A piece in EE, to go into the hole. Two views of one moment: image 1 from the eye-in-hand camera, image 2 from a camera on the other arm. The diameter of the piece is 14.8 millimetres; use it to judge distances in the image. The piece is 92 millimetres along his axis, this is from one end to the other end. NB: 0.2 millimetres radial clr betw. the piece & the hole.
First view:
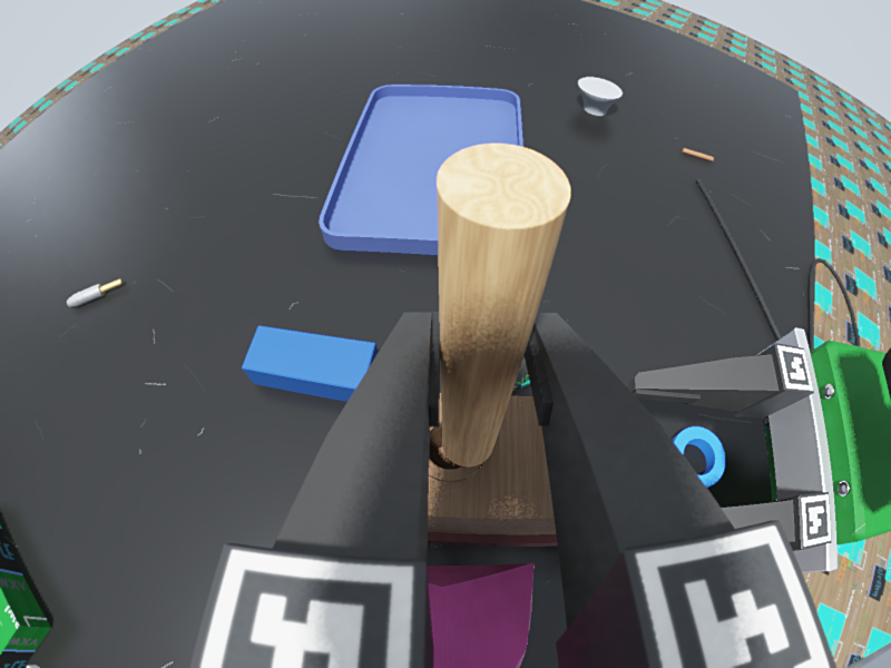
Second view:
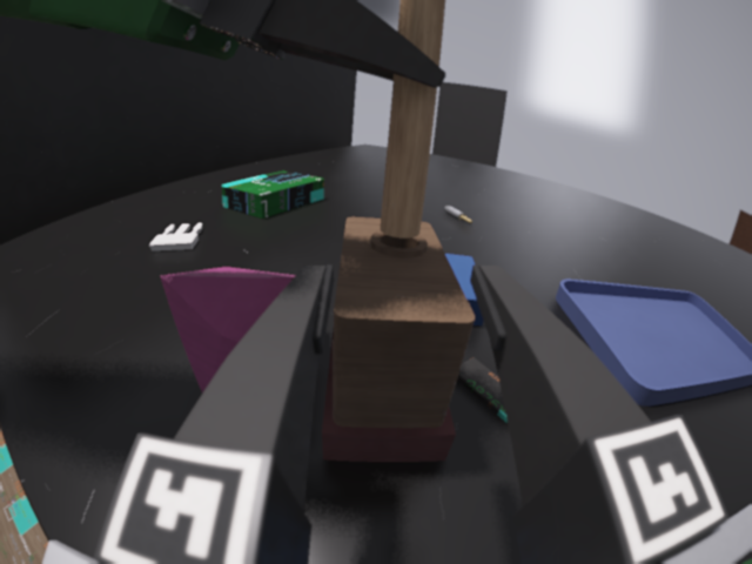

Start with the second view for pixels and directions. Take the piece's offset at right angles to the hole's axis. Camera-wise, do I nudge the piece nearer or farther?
farther
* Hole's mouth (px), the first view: (450, 444)
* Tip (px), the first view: (468, 442)
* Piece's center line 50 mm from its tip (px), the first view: (480, 361)
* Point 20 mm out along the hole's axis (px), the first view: (451, 421)
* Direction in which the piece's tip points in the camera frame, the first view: [0.00, 0.52, 0.86]
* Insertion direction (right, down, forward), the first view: [0.00, 0.52, 0.86]
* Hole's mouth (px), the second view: (399, 240)
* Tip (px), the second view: (399, 230)
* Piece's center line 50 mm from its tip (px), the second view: (414, 92)
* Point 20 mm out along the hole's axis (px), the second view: (404, 190)
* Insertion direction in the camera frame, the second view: [-0.08, 0.87, 0.48]
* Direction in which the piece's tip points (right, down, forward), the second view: [-0.08, 0.87, 0.48]
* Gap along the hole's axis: 5.8 mm
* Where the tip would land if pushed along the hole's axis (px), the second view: (398, 244)
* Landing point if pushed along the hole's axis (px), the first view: (467, 447)
